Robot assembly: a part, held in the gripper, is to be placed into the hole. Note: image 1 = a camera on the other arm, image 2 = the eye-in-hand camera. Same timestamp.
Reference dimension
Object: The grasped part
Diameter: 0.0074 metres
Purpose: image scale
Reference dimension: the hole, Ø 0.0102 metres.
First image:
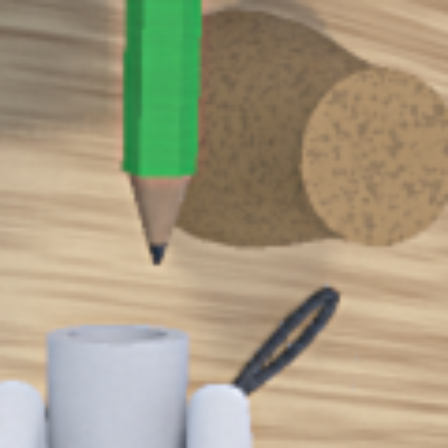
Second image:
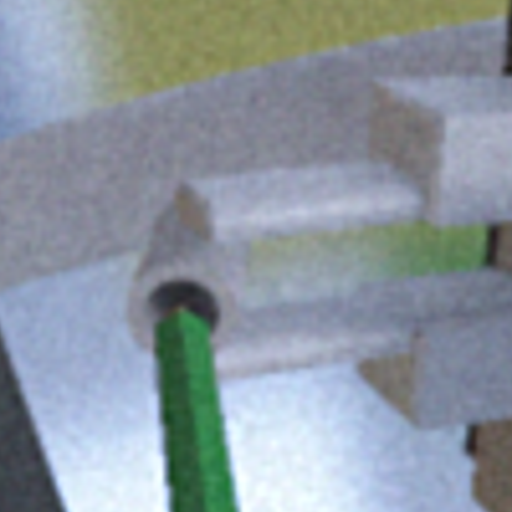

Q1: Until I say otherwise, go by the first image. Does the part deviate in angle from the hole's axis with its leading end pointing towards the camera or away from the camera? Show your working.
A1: If it were straight, the part would be seen about 86° from end-on
It's seen about 77° from end-on
Its back end leans 86 - 77 = 9° towards the camera, so its leading end points away from the camera
So: Away
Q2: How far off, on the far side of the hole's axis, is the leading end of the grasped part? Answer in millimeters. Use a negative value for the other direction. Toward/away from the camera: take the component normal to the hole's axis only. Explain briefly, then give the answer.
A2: The first image: leading end at [156, 264], hole at [117, 333]
The second image: leading end at [177, 307], hole at [181, 314]
Let g be the gap along the axis, d the offset away from the first image's camera, and s the offset to the right in the first image
s ≈ 4.0 mm
In the first image it looks 7.2 mm out along the axis: 0.99 g + 0.14 d = 7.2
In the second image it looks -0.7 mm across the axis (right is positive): -0.96 d - 0.27 s = -0.7
Solving: g = 7.3 mm, d = -0.4 mm
So: -0.4
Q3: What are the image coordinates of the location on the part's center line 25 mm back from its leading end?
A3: [162, 20]
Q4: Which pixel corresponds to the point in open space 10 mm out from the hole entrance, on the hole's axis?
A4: [118, 237]
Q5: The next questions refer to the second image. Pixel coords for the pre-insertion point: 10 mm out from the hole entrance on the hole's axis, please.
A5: [173, 345]
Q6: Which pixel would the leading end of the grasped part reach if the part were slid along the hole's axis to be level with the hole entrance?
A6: [183, 286]
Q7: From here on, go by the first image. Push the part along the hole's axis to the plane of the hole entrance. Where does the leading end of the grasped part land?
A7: [155, 334]
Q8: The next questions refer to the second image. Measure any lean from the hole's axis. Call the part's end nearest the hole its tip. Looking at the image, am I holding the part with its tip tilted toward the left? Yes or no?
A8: Yes
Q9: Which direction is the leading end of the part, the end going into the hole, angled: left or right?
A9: left
